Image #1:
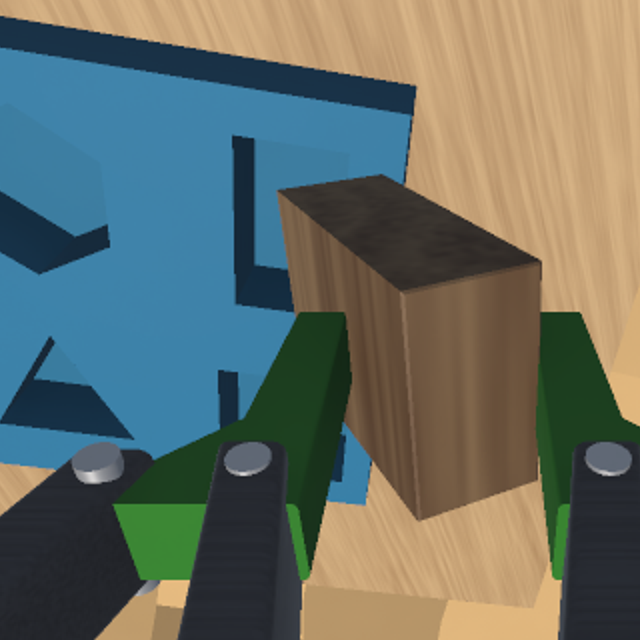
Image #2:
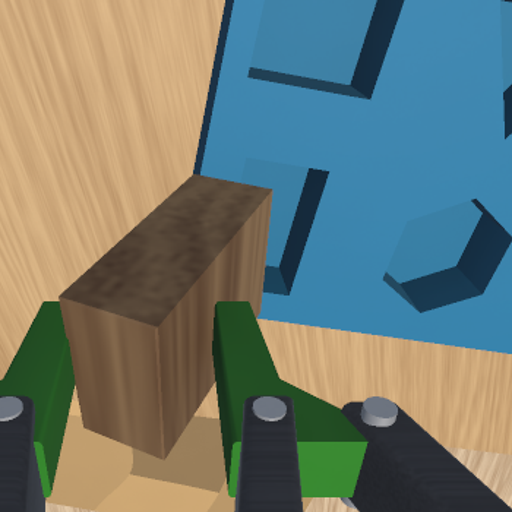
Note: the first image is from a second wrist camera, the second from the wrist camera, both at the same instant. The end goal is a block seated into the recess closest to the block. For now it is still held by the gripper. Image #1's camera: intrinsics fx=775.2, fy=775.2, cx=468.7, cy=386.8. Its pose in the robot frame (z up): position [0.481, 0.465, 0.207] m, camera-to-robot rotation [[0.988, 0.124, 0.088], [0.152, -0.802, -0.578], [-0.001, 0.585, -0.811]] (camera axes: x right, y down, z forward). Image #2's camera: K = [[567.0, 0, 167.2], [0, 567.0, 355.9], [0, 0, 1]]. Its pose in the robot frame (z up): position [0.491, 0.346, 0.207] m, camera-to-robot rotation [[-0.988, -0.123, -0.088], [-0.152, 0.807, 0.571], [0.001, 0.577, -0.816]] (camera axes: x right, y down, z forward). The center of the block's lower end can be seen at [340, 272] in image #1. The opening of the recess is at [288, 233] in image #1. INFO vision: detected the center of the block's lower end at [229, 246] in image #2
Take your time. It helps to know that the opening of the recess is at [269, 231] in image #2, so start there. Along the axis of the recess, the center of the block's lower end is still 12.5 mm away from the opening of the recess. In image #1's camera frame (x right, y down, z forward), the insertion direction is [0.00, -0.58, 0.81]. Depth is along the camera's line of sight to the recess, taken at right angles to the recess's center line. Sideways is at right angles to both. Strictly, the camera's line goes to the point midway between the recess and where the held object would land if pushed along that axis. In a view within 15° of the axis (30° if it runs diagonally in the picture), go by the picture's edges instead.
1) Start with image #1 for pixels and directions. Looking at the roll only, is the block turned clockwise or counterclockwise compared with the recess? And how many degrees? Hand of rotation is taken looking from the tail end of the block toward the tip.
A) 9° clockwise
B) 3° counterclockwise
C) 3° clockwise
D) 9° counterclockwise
D
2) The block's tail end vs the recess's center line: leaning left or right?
right
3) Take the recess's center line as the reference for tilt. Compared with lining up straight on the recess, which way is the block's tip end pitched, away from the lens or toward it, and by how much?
Away from the lens, 19°
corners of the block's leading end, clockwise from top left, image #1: [275, 189], [381, 173], [395, 343], [302, 366]
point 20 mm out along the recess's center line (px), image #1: [266, 284]
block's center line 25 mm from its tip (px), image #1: [396, 323]
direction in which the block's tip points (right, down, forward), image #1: [-0.46, -0.42, 0.78]
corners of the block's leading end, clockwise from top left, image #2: [194, 173], [273, 188], [261, 311], [193, 292]
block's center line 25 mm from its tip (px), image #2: [181, 304]
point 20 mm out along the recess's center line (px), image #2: [282, 267]
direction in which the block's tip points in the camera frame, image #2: [0.46, -0.60, 0.65]
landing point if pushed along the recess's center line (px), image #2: [225, 225]
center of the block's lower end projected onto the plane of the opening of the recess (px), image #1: [349, 242]
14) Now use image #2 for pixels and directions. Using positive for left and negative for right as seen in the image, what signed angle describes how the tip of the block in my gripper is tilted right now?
-28°
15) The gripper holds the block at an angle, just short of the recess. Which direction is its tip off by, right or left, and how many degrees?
Right, 28 degrees
